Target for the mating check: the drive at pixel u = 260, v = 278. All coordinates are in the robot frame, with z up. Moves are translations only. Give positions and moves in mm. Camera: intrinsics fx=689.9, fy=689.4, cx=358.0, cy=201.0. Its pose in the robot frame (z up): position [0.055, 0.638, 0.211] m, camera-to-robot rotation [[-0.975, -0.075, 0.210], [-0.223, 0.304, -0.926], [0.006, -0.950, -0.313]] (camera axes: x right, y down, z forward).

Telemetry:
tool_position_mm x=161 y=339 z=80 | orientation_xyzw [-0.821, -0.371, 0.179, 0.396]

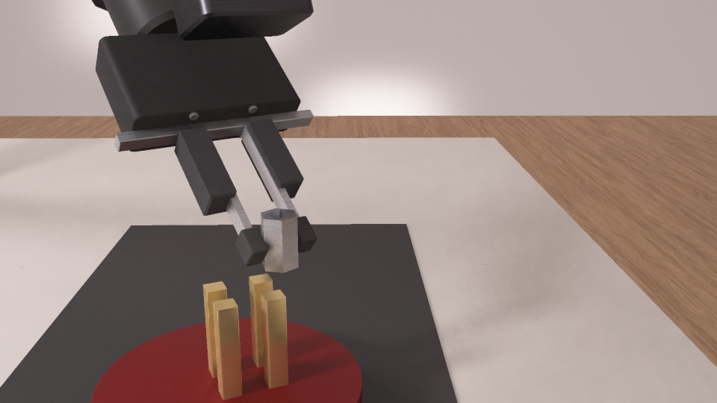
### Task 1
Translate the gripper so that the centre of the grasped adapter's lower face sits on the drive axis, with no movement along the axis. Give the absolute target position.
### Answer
x=168 y=349 z=80
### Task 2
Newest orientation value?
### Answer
[-0.821, -0.371, 0.179, 0.396]
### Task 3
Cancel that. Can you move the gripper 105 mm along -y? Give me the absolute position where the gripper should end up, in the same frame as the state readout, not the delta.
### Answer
x=161 y=234 z=80
